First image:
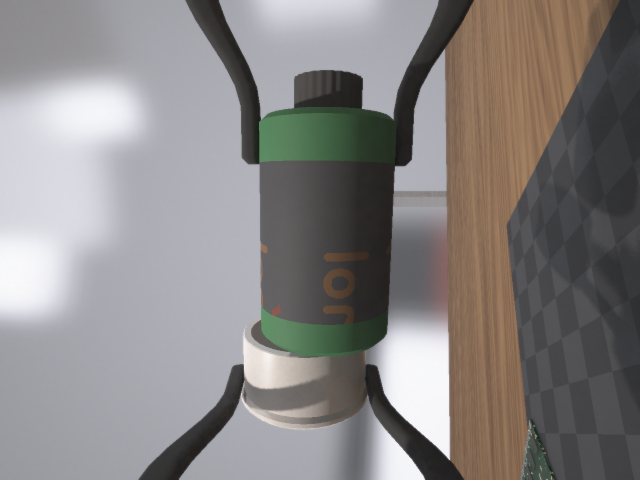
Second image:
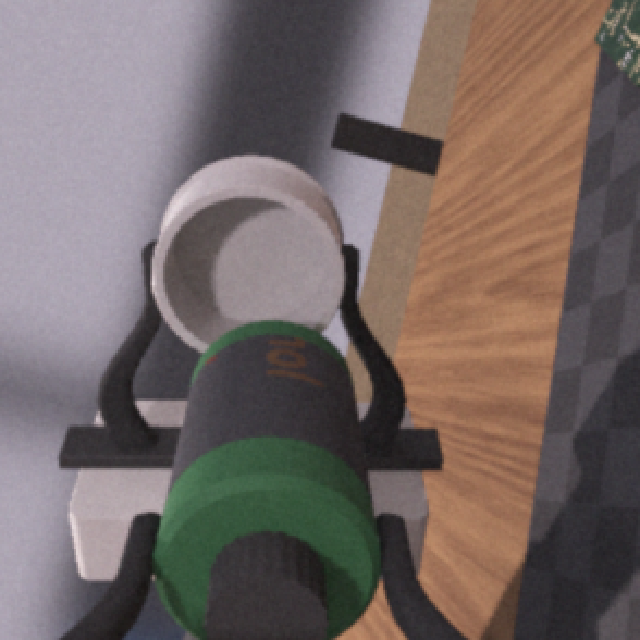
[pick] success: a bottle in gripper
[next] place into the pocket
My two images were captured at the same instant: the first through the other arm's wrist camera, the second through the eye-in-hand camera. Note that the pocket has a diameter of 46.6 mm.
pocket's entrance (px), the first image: (305, 328)
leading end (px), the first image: (324, 330)
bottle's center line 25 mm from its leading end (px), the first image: (325, 261)
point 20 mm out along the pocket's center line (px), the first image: (305, 284)
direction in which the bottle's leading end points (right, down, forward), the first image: [-0.01, 0.99, 0.16]
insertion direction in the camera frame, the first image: [-0.01, 0.99, 0.16]
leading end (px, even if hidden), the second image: (273, 390)
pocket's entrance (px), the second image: (248, 278)
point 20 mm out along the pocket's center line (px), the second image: (245, 308)
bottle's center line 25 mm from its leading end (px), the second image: (271, 440)
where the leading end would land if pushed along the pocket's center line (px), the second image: (273, 371)
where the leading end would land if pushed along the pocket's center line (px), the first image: (323, 359)

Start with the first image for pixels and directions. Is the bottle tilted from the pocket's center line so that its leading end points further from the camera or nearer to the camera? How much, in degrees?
0°

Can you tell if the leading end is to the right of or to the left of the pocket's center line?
right

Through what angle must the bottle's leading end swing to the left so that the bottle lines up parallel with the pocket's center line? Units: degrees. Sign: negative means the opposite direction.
0

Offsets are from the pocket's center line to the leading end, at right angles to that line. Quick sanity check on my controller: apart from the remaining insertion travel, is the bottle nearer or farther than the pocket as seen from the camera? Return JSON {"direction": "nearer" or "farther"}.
{"direction": "nearer"}

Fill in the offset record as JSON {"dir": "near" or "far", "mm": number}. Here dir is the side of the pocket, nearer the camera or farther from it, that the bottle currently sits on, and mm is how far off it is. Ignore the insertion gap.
{"dir": "near", "mm": 28.3}

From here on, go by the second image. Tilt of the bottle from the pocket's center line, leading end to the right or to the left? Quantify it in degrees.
0°

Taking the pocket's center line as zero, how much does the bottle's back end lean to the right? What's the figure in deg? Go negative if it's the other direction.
0
